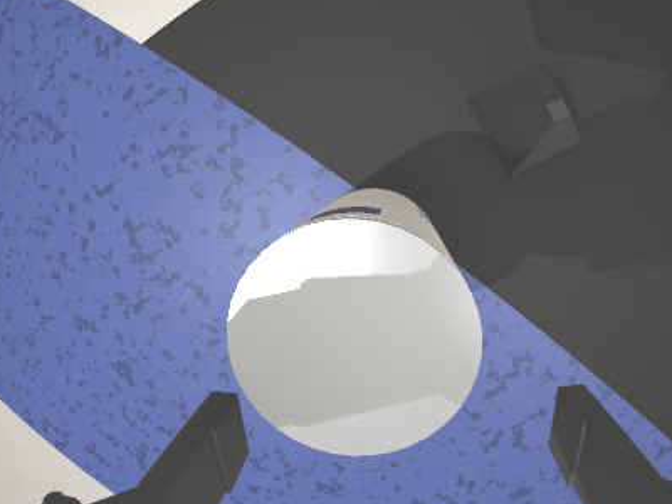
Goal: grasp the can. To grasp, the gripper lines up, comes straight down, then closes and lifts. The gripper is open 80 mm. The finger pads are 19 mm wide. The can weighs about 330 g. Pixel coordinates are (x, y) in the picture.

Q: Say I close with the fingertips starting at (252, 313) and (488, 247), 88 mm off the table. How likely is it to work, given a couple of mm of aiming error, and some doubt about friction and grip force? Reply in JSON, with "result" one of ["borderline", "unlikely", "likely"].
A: {"result": "likely"}
